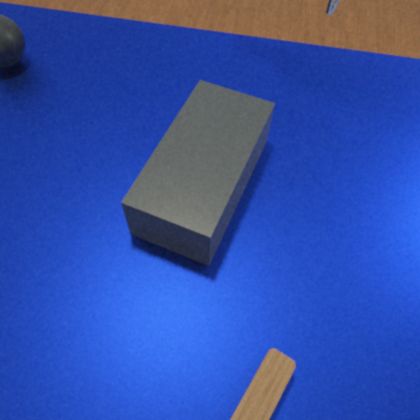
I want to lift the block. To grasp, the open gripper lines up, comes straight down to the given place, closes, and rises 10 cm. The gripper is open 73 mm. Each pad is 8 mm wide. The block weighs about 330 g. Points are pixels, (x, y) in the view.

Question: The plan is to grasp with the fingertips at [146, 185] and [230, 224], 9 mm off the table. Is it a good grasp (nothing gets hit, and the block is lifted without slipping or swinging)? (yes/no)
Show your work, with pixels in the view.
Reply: Way in: clear.
The fingers overlap it by 35 mm from their tips.
Width at the pads: 64 mm
Once gripped, the pads press on it about 5° from head-on.
Weight: about 330 g
Center of mass: [204, 167], 28 mm horizontally from the middle of where it's gripped
The pads can hold that.
Answer: yes
